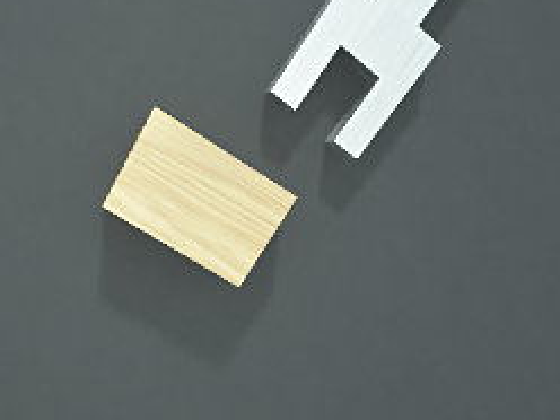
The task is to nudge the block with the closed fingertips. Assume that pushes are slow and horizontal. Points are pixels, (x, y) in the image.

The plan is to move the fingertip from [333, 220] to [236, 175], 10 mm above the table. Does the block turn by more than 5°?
Yes

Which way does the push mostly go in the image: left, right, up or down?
left
